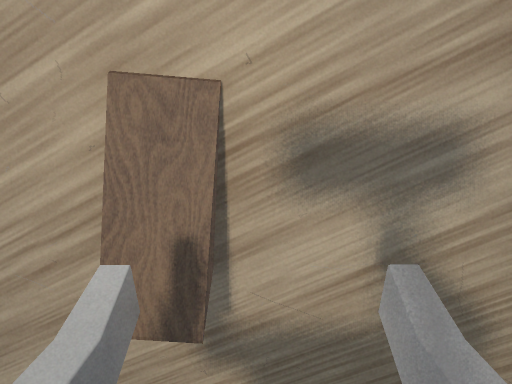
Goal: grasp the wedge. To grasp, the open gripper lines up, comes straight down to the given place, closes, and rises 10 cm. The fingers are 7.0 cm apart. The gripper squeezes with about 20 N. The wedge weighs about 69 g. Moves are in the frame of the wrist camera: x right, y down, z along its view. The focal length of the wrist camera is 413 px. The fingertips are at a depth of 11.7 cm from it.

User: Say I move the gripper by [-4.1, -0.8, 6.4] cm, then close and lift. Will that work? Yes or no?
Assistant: Yes

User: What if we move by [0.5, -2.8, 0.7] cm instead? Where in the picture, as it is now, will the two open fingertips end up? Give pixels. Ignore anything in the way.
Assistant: [158, 191] and [393, 191]

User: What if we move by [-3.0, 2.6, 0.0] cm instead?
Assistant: [28, 380] and [275, 380]
